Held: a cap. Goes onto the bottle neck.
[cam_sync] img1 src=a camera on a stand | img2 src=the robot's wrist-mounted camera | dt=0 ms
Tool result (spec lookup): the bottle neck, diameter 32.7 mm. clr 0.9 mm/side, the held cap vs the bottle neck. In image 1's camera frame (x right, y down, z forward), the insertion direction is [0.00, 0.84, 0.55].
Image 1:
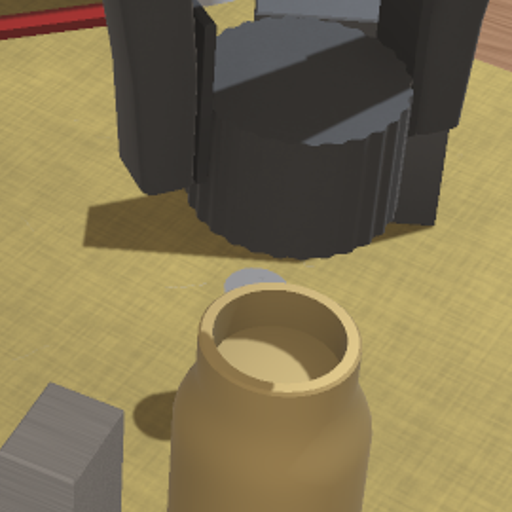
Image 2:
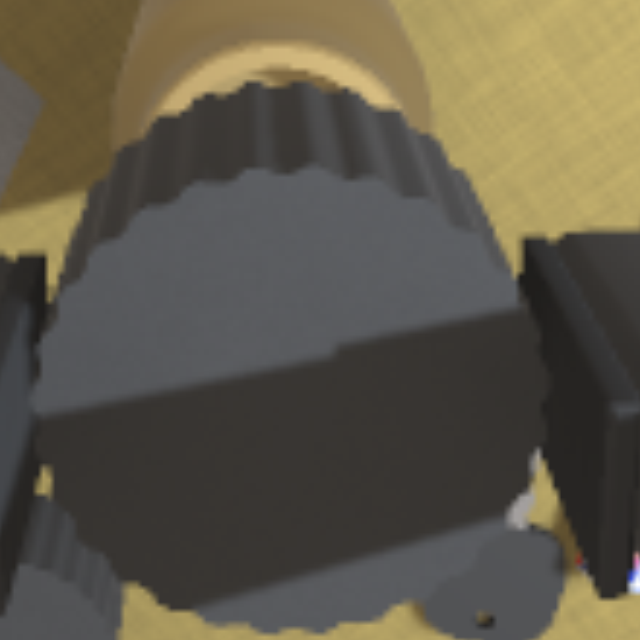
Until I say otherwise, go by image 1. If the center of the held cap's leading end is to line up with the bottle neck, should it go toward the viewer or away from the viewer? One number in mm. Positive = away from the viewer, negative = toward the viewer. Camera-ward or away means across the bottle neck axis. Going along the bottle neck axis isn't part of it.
0
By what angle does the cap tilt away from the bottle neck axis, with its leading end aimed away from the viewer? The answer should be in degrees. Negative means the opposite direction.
0
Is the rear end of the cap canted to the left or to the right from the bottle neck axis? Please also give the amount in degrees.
0°
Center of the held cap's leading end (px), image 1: [290, 189]
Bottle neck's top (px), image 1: [279, 335]
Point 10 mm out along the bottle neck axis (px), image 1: [283, 297]
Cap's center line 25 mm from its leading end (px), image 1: [301, 82]
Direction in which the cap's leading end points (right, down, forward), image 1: [0.00, 0.84, 0.55]
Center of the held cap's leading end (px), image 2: [281, 293]
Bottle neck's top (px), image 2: [276, 183]
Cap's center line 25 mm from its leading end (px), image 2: [289, 410]
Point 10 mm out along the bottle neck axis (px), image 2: [278, 211]
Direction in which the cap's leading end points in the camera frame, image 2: [0.00, -0.40, 0.92]
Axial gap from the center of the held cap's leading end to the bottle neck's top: 37 mm
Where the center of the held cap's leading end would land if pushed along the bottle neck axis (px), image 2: [273, 177]
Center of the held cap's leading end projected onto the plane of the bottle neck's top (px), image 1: [276, 333]
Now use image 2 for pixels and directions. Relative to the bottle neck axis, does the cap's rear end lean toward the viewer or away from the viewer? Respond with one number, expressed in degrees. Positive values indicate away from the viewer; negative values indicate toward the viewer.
0
